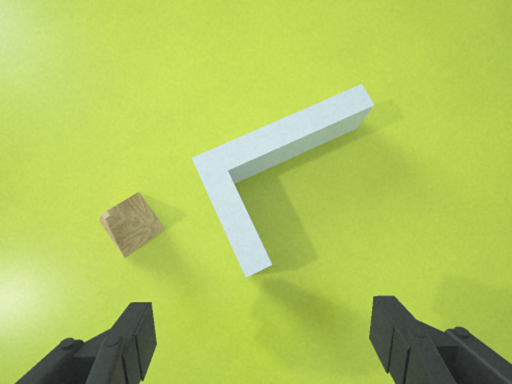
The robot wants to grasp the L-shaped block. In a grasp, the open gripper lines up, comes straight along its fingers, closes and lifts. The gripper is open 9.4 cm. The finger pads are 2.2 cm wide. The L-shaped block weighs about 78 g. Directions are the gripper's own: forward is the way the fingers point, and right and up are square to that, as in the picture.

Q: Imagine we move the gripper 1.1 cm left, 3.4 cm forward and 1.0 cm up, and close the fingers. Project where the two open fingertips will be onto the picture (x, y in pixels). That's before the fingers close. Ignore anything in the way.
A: (150, 263) and (328, 258)

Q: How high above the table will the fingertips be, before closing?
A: 3.5 cm

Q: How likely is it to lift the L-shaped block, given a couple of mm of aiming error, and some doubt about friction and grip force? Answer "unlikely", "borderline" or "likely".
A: borderline
